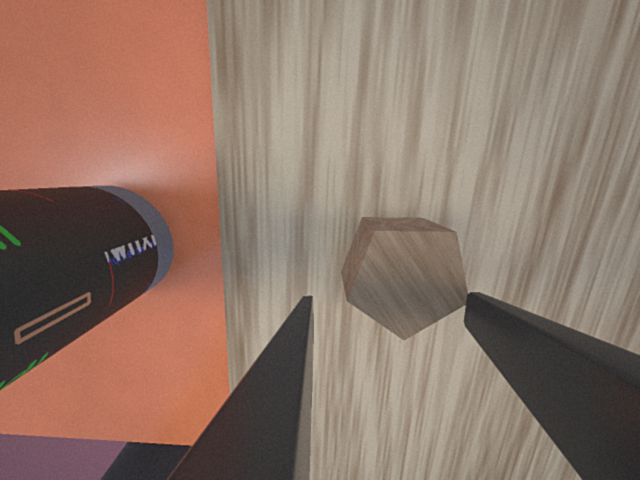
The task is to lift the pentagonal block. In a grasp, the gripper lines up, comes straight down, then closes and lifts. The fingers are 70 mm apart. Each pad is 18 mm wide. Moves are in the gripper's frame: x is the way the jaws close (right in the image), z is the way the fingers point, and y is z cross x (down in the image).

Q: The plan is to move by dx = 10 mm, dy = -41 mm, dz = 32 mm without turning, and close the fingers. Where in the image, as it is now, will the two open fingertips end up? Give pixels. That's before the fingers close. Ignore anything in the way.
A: [331, 213] and [460, 209]

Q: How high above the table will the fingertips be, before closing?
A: 8 mm

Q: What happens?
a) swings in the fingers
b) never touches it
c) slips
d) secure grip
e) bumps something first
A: d
